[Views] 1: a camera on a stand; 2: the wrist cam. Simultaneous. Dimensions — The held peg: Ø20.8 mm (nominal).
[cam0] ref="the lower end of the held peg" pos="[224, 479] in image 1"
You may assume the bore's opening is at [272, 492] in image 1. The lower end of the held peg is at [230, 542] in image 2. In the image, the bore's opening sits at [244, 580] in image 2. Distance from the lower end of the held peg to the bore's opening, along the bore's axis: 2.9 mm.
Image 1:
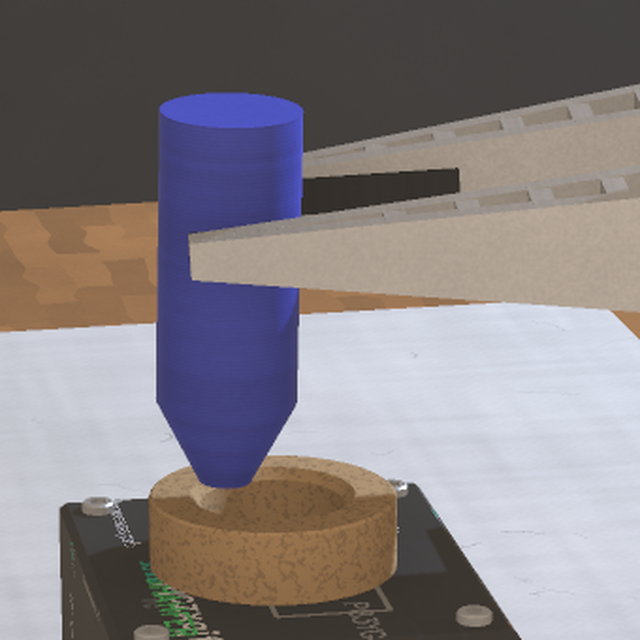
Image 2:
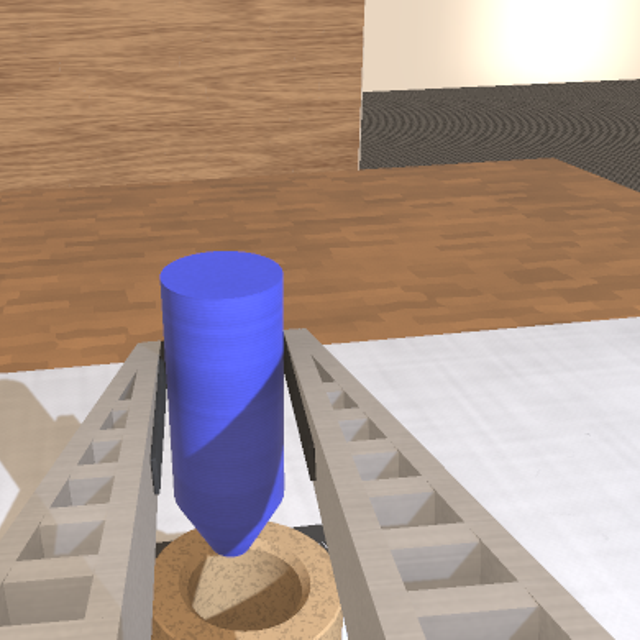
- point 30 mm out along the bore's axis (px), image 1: [269, 299]
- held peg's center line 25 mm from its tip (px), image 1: [227, 318]
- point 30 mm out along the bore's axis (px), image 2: [243, 441]
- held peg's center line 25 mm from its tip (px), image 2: [227, 432]
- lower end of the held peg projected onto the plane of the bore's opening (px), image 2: [231, 555]
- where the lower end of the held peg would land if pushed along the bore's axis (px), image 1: [225, 498]
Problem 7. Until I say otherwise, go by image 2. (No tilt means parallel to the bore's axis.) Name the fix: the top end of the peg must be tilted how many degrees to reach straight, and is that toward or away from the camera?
2 degrees away from the camera
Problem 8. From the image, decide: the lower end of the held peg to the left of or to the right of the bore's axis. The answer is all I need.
left
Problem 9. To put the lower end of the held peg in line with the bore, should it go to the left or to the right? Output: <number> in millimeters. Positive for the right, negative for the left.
+2.5
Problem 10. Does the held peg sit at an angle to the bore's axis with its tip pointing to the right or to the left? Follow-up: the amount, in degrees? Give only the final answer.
1° right
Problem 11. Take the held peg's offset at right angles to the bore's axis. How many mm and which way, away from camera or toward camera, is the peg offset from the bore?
7.0 mm away from the camera.
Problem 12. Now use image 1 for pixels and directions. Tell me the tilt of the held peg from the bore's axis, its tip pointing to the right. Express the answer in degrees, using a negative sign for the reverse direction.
-2
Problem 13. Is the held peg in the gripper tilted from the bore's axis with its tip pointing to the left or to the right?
left
